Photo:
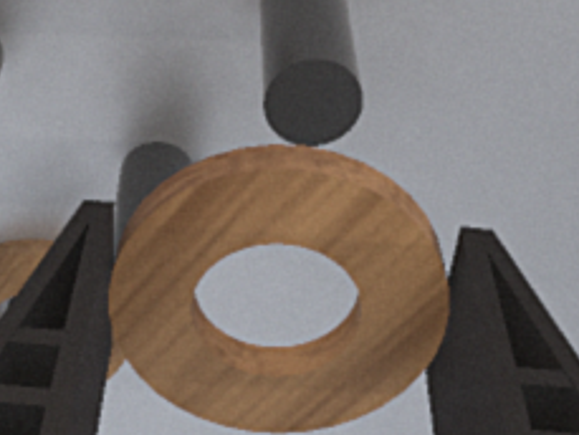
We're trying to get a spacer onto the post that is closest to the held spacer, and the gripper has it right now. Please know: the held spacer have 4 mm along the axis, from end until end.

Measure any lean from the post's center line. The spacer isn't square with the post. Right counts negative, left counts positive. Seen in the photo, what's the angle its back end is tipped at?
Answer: 2°

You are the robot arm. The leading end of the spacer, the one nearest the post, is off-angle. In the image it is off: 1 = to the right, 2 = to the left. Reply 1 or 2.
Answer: 1

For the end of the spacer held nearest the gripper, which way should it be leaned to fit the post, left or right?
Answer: right

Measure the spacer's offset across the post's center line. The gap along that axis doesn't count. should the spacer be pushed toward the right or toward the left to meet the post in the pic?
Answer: toward the right

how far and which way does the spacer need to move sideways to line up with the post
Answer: 5.3 mm right

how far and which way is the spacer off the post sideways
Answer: 5.3 mm left
